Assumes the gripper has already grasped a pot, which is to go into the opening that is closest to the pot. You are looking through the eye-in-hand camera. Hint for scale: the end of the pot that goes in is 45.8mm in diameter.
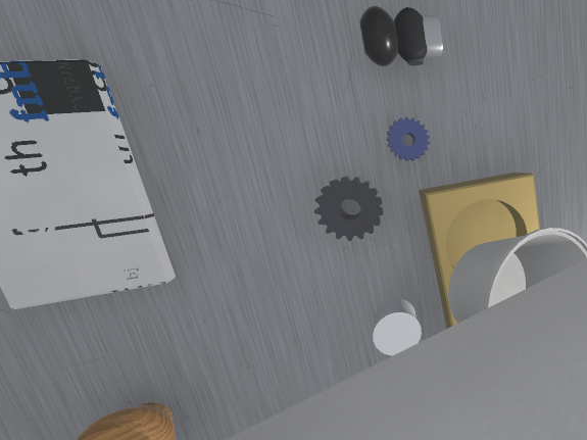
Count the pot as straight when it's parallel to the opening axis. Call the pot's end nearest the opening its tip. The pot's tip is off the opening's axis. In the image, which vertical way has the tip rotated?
Down
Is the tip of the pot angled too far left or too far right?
Too far left
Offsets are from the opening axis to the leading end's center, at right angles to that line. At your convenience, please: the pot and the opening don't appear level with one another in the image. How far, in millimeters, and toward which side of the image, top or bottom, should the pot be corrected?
Toward the top, 16.2 mm
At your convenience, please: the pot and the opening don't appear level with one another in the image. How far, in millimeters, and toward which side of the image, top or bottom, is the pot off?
Toward the bottom, 16.2 mm
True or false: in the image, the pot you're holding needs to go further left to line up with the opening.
False
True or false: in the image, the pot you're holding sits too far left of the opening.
True
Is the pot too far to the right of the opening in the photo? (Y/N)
N
